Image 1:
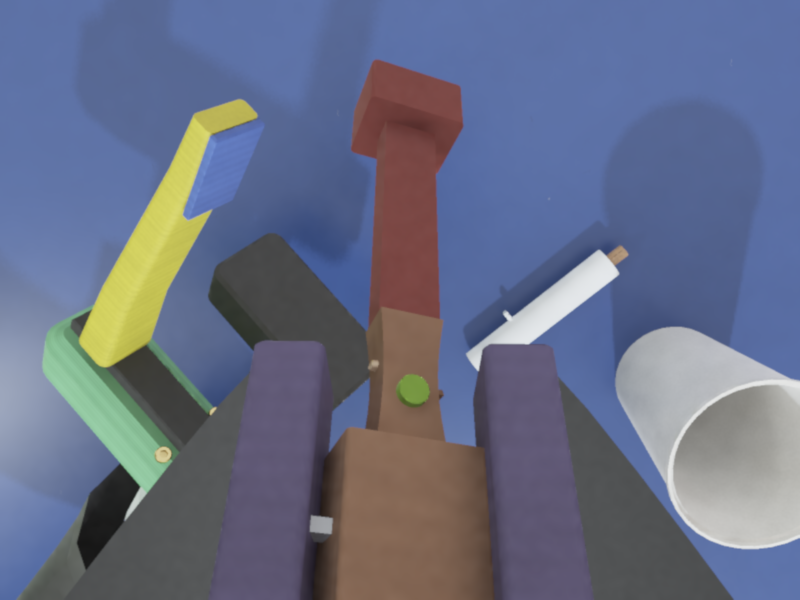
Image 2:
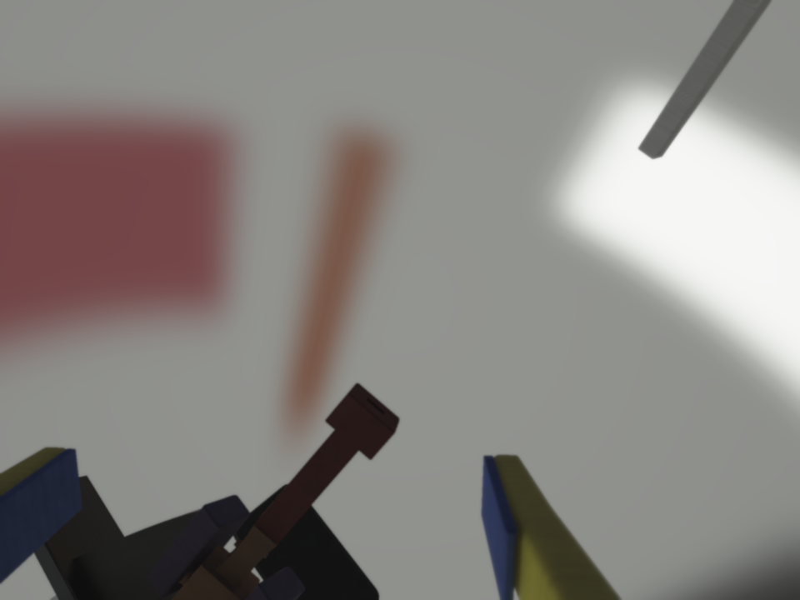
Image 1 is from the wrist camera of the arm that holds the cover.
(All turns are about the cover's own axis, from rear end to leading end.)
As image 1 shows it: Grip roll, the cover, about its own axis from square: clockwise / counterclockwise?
Clockwise
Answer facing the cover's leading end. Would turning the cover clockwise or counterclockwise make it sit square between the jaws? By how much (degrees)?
Clockwise, 19.8 degrees
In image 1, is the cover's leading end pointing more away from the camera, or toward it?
Away
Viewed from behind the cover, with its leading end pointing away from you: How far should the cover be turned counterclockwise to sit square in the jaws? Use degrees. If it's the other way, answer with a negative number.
19.8
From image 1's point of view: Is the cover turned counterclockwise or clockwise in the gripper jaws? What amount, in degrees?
Clockwise, 19.8 degrees
